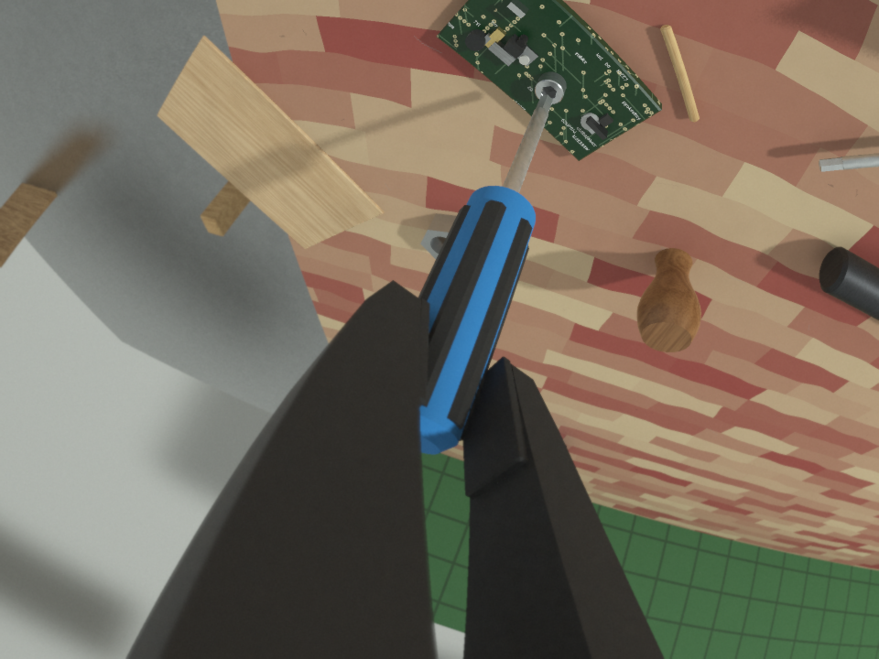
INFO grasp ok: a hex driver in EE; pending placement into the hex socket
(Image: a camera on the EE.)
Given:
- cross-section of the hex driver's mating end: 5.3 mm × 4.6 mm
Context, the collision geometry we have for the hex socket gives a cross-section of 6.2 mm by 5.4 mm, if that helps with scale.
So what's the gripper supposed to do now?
It's lined up and straight, so push it straight in.
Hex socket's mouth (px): x=548, y=92
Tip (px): x=546, y=99
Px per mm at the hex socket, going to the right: 2.6
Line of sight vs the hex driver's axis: 32°
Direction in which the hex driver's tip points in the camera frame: [0.34, -0.82, 0.47]
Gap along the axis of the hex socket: 6.1 mm
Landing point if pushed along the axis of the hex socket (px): x=549, y=92
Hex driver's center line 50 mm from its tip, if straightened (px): x=513, y=181
